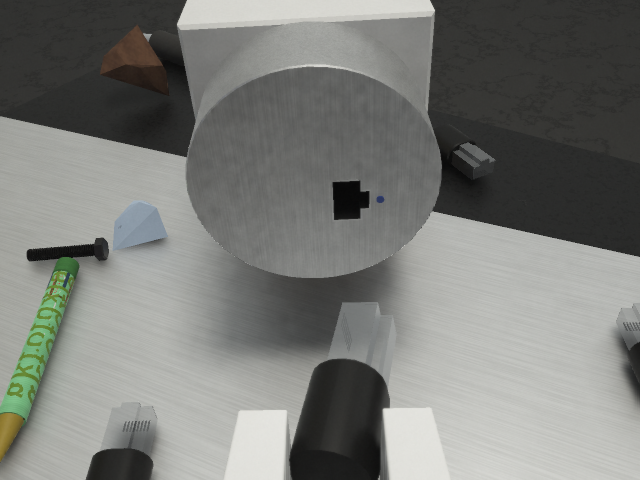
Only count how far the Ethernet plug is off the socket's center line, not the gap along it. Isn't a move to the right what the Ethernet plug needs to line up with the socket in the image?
No

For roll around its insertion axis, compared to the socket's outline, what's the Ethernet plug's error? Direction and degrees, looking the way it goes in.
Counterclockwise 10°

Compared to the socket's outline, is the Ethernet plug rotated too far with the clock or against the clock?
against

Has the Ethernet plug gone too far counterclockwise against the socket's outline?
Yes

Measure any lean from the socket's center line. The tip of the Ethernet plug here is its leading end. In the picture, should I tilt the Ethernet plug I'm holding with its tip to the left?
Yes

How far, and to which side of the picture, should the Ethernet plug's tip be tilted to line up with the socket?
14° to the left

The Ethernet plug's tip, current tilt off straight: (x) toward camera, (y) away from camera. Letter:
y

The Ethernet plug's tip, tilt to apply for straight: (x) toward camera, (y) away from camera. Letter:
x

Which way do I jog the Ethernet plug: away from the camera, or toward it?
away

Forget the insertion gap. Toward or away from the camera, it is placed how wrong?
Too much toward the camera
